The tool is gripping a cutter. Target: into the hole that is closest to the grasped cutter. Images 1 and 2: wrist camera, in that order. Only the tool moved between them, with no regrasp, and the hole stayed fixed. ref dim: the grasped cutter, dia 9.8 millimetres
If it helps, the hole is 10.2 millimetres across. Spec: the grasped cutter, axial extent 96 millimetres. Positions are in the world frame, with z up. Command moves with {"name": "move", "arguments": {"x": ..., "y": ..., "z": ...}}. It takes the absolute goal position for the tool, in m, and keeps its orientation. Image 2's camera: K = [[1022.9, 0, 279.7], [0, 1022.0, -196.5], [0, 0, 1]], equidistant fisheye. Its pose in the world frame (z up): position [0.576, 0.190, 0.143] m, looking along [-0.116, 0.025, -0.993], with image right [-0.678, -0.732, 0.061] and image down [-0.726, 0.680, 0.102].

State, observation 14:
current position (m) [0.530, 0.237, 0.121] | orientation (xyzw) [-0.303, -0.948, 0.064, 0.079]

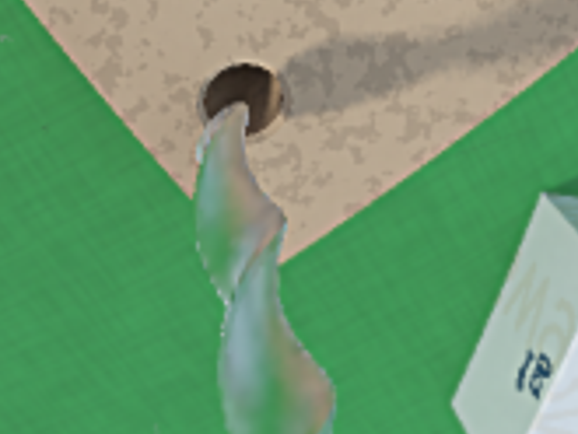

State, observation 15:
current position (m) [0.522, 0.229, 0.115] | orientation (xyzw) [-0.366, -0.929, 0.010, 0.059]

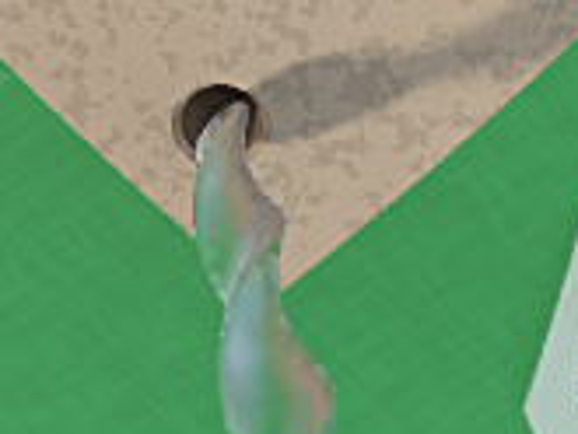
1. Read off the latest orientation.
[-0.366, -0.929, 0.010, 0.059]
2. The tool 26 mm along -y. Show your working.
Now at [0.522, 0.229, 0.115]
Move by [0.000, -0.026, 0.000]
x: 0.522 + 0.000 = 0.522
y: 0.229 - 0.026 = 0.203
z: 0.115 + 0.000 = 0.115
Final answer: {"name": "move", "arguments": {"x": 0.522, "y": 0.203, "z": 0.115}}
